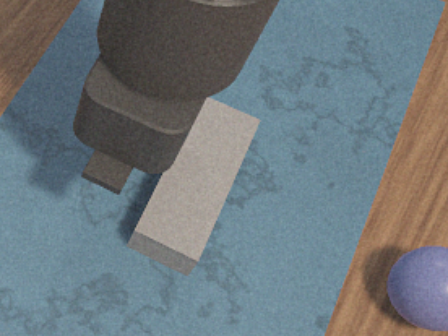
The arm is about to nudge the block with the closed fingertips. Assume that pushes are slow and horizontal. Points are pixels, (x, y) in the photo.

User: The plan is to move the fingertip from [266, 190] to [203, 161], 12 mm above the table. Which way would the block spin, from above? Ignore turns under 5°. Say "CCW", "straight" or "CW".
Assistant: CCW
